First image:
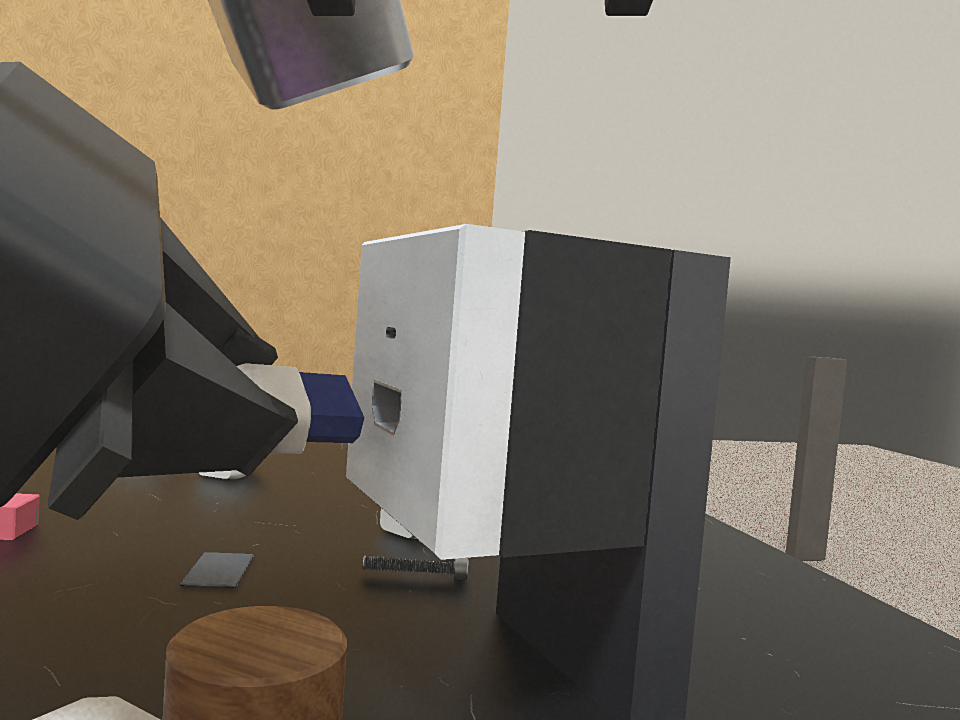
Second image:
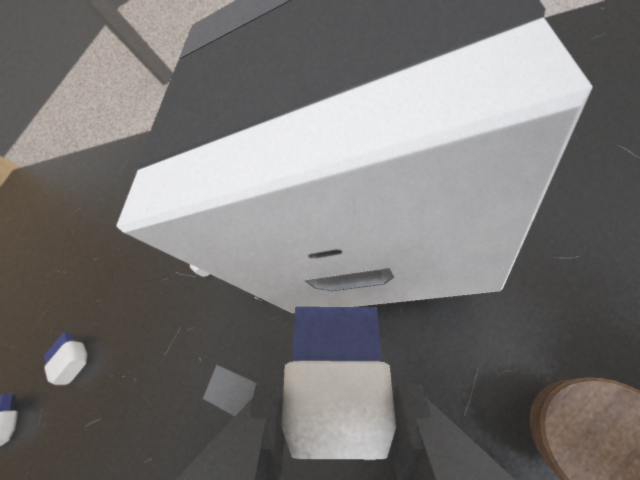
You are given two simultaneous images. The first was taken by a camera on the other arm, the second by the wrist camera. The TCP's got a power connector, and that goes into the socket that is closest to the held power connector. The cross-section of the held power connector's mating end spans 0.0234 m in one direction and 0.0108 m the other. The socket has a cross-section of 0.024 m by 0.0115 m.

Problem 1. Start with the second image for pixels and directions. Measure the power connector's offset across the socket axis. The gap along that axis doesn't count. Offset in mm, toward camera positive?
-4.1 mm
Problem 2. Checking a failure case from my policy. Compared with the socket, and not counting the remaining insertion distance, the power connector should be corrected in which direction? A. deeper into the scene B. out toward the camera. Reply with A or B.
B
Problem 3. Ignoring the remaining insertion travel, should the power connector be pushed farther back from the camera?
No.
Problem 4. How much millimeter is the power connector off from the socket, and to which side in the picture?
5.2 mm to the left
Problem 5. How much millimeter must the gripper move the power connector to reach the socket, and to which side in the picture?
5.2 mm to the right
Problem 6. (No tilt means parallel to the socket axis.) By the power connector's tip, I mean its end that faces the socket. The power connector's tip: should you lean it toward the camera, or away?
toward
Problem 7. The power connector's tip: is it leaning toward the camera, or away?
away
